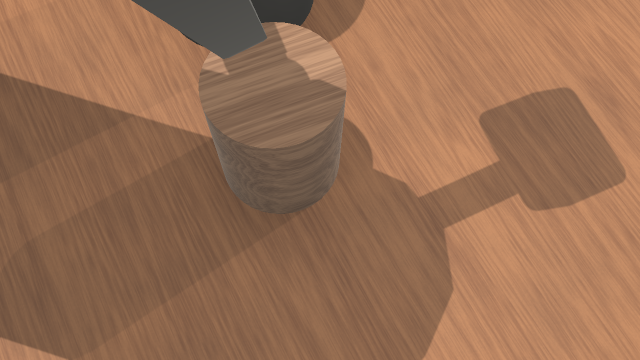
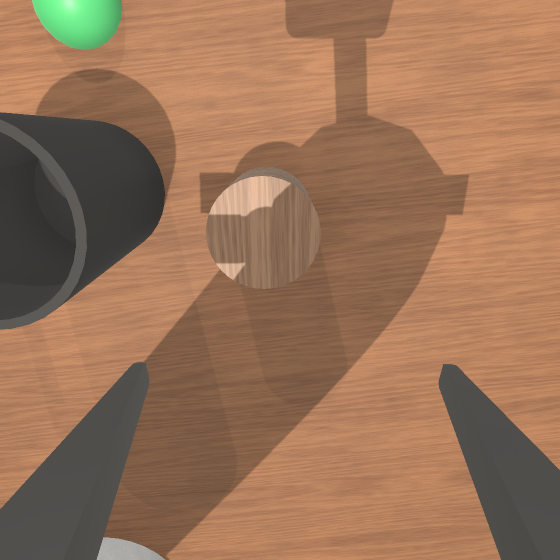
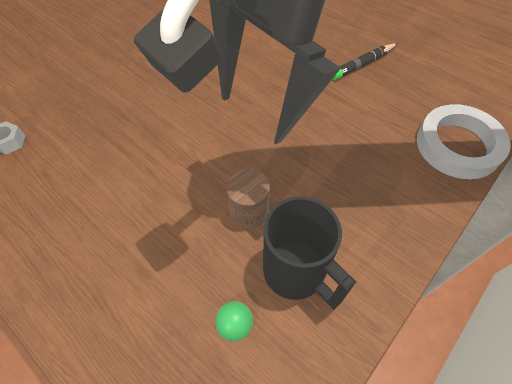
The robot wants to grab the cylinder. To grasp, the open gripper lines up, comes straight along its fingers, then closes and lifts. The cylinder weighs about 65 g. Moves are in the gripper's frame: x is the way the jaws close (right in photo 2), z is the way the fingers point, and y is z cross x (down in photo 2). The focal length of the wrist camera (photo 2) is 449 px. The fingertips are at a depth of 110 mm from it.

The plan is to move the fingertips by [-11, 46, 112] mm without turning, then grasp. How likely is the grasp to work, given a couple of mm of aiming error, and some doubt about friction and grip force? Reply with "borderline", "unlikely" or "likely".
unlikely
